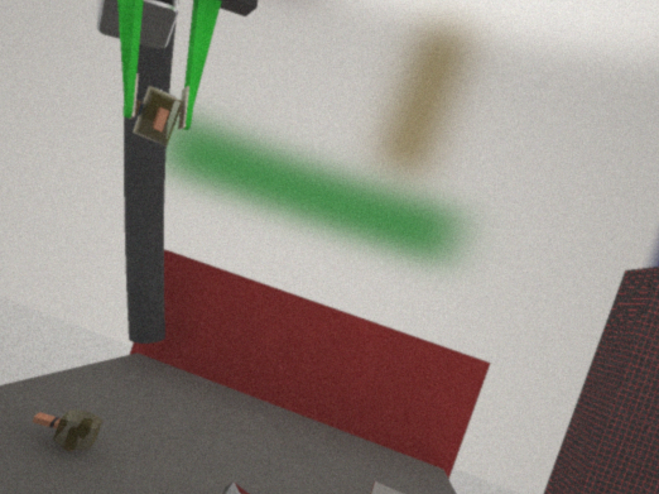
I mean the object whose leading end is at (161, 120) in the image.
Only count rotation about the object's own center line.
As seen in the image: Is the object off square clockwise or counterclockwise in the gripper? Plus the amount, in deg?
clockwise, 11 degrees
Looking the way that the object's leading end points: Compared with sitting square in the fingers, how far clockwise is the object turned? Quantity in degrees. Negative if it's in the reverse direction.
-11
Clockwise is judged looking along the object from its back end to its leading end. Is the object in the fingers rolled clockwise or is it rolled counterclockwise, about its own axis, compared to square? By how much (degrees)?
counterclockwise, 11 degrees
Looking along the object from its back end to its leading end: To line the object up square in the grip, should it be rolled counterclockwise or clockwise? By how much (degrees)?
clockwise, 11 degrees
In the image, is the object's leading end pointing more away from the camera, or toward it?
toward
